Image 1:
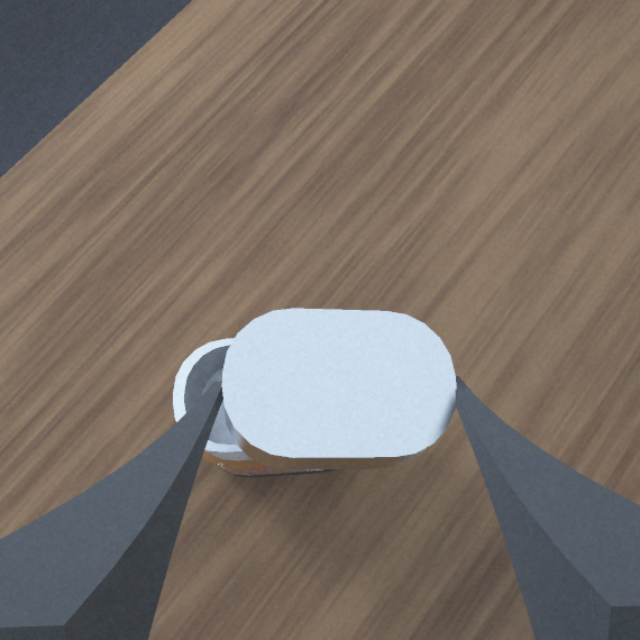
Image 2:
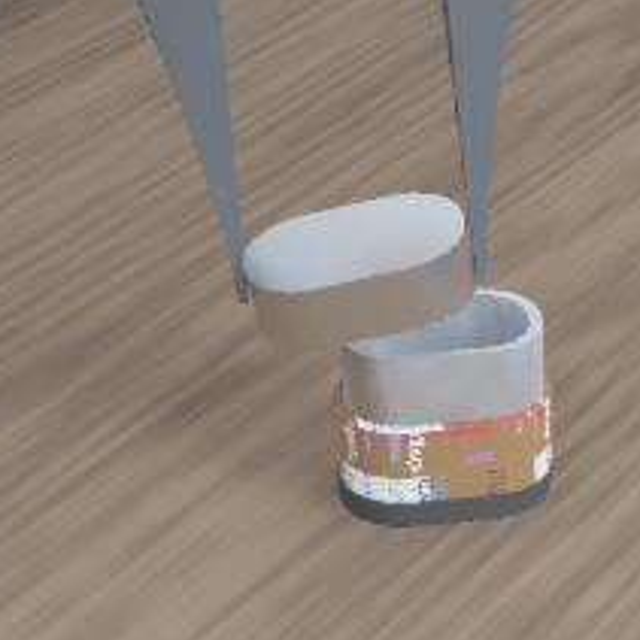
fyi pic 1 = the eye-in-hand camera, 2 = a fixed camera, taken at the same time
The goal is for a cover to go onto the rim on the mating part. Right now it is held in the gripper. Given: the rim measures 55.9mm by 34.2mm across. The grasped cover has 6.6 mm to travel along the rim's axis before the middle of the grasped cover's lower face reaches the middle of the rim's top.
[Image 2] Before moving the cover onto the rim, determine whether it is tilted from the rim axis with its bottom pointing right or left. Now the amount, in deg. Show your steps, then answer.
Bottom at (367, 300)
10 mm back along its center line: (360, 270)
If it were straight, that would be at (366, 268)
The difference has a component of 5.9 px left
At about 3.65 px/mm, that's 5.9 / 3.65 = 1.6 mm
Its tail end leans asin(1.6 / 10) = 9° that way, so its bottom points right
Answer: right, 9°
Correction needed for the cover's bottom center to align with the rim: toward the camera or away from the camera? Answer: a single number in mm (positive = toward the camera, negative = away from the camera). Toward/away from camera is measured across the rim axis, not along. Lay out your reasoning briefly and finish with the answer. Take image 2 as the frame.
Image 2: bottom at (367, 300), rim at (440, 324)
Image 1: bottom at (332, 399), rim at (267, 390)
Let g be the gap along the axis, d the offset away from image 2's camera, and s the offset to the right in image 2
s ≈ -20.1 mm
In image 2 it looks 6.8 mm out along the axis: 0.87 g + 0.5 d + 0.01 s = 6.8
In image 1 it looks -12.1 mm out along the axis: 0.25 g - 0.77 d + 0.58 s = -12.1
Solving: g = 6.5 mm, d = 2.7 mm
Answer: 2.7
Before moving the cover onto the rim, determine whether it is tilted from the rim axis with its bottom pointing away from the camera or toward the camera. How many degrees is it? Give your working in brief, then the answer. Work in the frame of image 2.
If it were straight, the cover would be seen about 61° from end-on
It's seen about 58° from end-on
Its tail end leans 61 - 58 = 3° toward the camera, so its bottom points away from the camera
Answer: away, 3°
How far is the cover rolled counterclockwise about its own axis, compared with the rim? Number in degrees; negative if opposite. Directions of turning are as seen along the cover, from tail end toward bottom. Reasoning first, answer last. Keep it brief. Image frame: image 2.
Across its bottom, its midline runs from (259, 324) to (475, 276)
Matched to the rim, that would run from (259, 326) to (475, 274)
So it's rolled about 2° clockwise
Answer: -2
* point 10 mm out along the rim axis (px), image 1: (262, 383)
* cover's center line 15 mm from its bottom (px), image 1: (340, 385)
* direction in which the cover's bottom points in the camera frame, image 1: [-0.16, 0.38, 0.91]
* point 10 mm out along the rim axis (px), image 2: (440, 292)
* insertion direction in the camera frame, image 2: [0.05, 0.89, 0.46]
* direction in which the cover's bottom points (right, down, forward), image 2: [0.21, 0.84, 0.50]
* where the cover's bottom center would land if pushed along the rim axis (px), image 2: (368, 321)
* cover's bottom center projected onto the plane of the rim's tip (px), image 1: (333, 403)
